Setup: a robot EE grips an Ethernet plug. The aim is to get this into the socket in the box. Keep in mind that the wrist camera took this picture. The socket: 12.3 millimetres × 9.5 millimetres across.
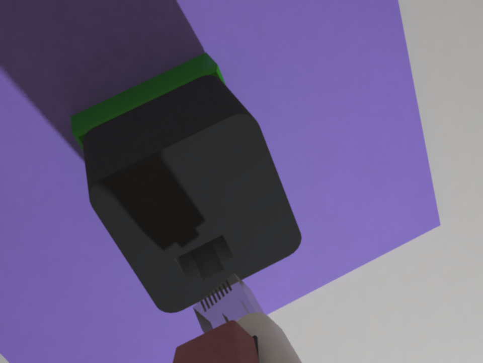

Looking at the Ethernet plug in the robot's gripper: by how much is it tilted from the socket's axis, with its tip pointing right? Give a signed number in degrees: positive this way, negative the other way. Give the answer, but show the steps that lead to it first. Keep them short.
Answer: Tip at (221, 297)
10 mm back along its center line: (236, 327)
If it were straight, that would be at (234, 328)
The difference has a component of 2.1 px right
At about 4.94 px/mm, that's 2.1 / 4.94 = 0.4 mm
Its tail end leans asin(0.4 / 10) = 2° that way, so its tip points left
Final answer: -2
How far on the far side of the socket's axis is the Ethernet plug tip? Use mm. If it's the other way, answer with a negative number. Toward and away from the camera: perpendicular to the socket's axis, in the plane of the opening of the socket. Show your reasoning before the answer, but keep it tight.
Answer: Tip at (221, 297), socket at (204, 257)
Gap along the axis ≈ 10.5 mm
Pushed straight in, it lands at (209, 268)
Its miss has a component of 12.0 px to the far side
Scale that way ≈ 3.35 px/mm
Offset = 12.0 / 3.35 = 3.6 mm
Final answer: 3.6
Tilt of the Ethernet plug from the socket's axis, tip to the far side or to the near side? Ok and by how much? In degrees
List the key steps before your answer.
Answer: Tip at (221, 297)
10 mm back along its center line: (236, 327)
If it were straight, that would be at (234, 328)
The difference has a component of 0.1 px to the near side
At about 3.5 px/mm, that's 0.1 / 3.5 = 0.0 mm
Its tail end leans asin(0.0 / 10) = 0° that way
Final answer: 0°
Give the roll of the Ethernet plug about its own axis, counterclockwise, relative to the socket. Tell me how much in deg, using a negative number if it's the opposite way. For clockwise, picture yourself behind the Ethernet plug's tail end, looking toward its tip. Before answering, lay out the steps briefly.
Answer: Across its tip, its midline runs from (201, 313) to (241, 280)
Matched to the socket, that would run from (198, 310) to (244, 284)
So it's rolled about 15° counterclockwise
Final answer: 15
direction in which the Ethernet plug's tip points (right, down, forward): [-0.33, -0.44, 0.83]
